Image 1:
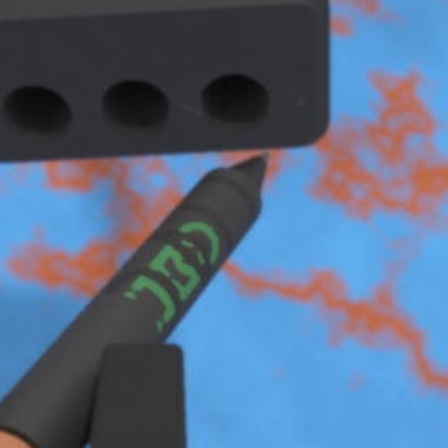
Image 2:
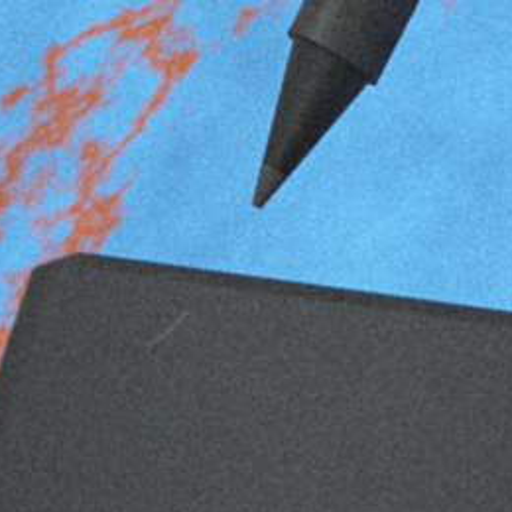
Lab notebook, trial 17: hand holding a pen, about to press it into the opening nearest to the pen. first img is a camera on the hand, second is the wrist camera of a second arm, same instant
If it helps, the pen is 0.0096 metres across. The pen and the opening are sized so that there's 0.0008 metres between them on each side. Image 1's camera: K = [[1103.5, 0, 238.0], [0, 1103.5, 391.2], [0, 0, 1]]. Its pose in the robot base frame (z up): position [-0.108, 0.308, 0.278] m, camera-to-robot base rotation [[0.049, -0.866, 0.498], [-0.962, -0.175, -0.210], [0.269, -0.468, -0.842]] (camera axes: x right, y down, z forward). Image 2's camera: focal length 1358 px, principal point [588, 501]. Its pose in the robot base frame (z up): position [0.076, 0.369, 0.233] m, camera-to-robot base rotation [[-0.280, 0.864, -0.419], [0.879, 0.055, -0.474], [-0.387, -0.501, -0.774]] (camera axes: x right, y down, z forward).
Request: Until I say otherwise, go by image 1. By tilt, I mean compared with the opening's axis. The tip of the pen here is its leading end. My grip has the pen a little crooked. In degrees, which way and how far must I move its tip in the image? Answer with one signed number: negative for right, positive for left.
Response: 20°
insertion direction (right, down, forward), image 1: [-0.01, -0.76, 0.64]
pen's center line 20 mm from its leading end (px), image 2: [350, 23]
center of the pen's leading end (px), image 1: [266, 154]
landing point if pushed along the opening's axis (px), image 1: [264, 98]
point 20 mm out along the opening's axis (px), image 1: [235, 185]
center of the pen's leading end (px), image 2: [256, 207]
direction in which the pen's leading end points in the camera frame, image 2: [-0.47, 0.88, 0.05]
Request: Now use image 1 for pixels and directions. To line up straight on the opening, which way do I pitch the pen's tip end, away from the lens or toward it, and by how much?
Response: Toward the lens, 15°
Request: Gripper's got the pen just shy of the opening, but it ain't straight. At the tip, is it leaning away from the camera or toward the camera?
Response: Away
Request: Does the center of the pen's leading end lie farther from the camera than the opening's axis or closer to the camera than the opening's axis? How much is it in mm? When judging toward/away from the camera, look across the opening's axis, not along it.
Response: closer, 1 mm
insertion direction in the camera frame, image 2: [-0.20, 0.94, -0.27]
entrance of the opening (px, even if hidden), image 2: [266, 349]
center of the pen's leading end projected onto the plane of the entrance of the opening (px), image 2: [216, 339]
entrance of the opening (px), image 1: [234, 104]
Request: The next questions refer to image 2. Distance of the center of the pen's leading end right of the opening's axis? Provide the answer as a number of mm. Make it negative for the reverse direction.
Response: -5
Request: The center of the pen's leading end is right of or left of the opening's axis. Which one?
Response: left
